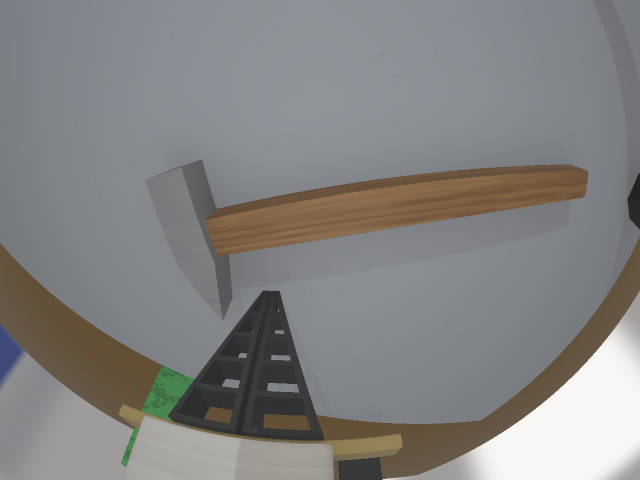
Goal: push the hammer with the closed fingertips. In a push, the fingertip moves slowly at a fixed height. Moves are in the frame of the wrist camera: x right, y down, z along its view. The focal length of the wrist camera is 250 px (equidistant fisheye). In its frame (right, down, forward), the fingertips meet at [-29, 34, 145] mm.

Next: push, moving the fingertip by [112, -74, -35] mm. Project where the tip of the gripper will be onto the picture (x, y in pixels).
[476, 163]

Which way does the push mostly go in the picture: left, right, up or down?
right

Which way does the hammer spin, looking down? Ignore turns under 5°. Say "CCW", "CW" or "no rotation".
CCW

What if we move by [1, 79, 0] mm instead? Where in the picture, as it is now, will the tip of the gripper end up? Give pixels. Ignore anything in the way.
[279, 403]
